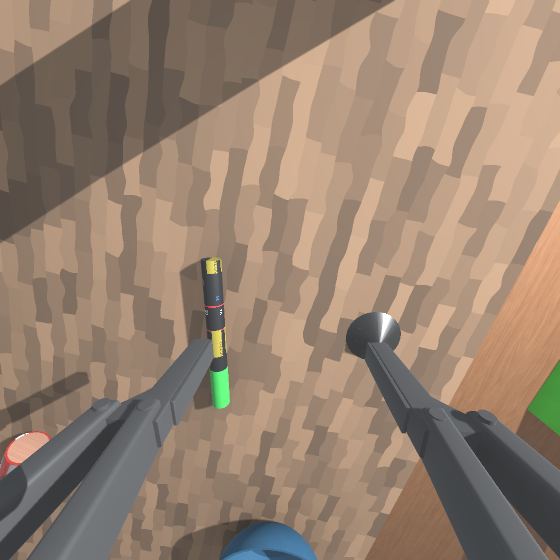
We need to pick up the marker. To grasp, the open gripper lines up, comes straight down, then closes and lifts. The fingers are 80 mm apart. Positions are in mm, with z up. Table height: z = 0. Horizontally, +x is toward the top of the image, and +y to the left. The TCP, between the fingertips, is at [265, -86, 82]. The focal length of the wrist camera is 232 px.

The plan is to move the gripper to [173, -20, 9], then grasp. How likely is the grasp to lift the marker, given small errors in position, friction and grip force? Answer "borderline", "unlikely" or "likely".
borderline

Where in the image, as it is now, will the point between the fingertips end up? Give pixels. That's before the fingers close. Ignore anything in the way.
[218, 390]
